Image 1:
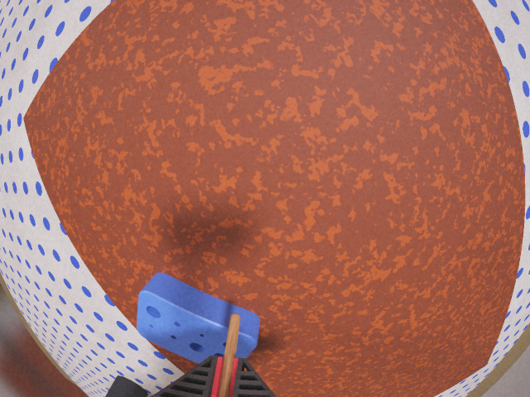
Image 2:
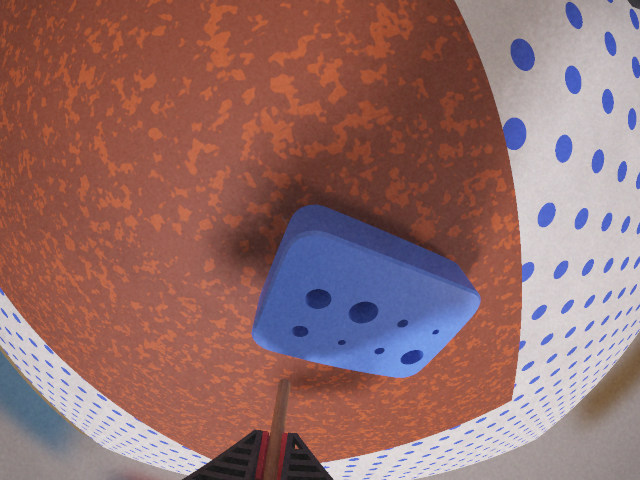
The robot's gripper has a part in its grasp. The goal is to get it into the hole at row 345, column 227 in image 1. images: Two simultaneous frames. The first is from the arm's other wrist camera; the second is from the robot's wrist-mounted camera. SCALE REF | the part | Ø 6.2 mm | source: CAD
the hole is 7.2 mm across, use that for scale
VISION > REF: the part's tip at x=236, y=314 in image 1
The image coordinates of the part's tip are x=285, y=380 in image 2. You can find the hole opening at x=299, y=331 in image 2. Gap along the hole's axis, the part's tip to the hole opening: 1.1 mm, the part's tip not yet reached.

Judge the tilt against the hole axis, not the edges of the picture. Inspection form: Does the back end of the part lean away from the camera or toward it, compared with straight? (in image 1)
The back end leans 5° away from the camera.
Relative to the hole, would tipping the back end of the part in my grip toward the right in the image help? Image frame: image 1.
No
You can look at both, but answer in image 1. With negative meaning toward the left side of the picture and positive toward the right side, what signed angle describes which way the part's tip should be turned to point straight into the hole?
+4°
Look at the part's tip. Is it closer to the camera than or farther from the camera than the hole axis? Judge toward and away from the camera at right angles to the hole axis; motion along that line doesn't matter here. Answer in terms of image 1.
closer
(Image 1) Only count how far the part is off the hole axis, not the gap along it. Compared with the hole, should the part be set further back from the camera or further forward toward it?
Further back
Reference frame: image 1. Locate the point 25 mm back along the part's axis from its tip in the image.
x=231, y=347
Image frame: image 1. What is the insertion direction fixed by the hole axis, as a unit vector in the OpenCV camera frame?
[0.05, -0.30, 0.95]
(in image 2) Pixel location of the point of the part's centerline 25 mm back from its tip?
x=279, y=420
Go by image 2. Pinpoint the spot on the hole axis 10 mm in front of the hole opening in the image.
x=299, y=349
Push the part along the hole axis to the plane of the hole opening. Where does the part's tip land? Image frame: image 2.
x=285, y=378
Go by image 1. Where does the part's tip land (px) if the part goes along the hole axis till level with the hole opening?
x=236, y=313
